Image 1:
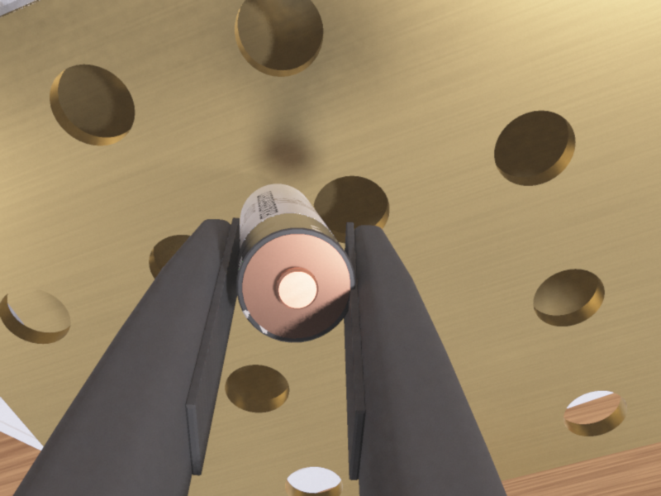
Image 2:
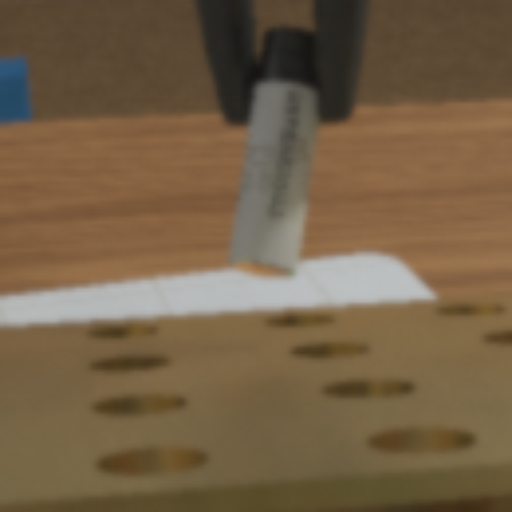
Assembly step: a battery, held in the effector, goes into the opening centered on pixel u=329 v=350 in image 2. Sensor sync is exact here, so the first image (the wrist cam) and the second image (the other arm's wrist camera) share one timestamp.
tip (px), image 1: (277, 220)
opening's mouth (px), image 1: (351, 210)
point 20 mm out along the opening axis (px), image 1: (354, 258)
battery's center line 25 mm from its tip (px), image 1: (284, 245)
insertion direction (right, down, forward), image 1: [-0.01, -0.51, 0.86]
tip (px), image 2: (261, 271)
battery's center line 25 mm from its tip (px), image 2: (279, 154)
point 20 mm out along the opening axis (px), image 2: (326, 252)
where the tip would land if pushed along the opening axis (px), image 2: (265, 345)
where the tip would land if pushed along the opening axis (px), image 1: (282, 186)
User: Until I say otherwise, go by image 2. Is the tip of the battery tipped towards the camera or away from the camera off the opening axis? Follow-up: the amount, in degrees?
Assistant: 17° towards
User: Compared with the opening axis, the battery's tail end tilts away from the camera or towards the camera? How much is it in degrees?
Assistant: 17° away
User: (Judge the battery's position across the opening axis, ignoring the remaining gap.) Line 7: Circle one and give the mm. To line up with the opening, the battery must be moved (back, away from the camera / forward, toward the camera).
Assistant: Forward, toward the camera, 9.1 mm
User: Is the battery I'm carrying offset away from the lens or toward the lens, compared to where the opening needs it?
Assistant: It's offset away from the lens.
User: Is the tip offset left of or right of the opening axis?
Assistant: left
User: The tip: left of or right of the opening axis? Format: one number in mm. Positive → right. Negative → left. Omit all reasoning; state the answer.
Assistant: -13.4
